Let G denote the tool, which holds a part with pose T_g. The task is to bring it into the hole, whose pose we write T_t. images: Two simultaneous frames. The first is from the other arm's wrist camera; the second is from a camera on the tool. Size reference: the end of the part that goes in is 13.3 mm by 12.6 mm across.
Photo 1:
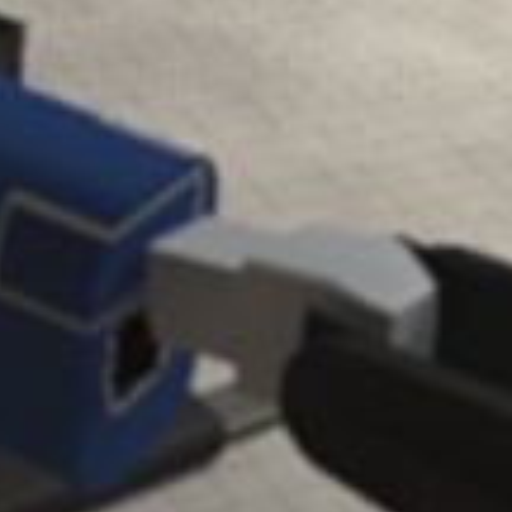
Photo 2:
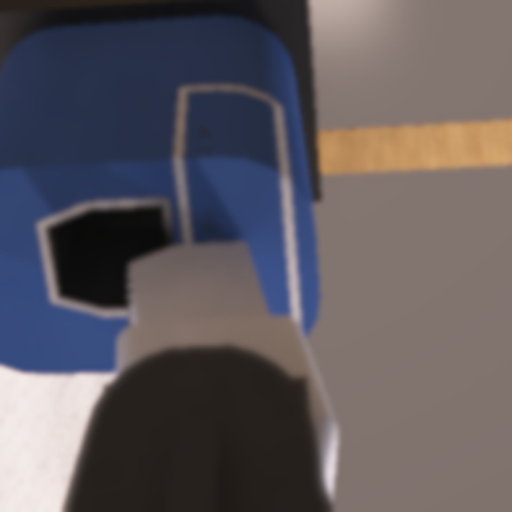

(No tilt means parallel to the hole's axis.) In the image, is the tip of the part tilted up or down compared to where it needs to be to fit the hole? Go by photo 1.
down
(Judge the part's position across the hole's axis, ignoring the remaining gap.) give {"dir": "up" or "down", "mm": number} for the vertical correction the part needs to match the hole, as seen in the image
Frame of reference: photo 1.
{"dir": "down", "mm": 8.7}
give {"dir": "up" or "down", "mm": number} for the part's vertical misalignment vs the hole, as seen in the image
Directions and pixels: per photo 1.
{"dir": "up", "mm": 8.7}
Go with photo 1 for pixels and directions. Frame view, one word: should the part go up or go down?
down
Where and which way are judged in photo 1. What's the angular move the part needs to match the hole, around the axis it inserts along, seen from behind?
8 degrees counterclockwise
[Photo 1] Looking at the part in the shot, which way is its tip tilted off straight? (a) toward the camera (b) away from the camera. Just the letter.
b
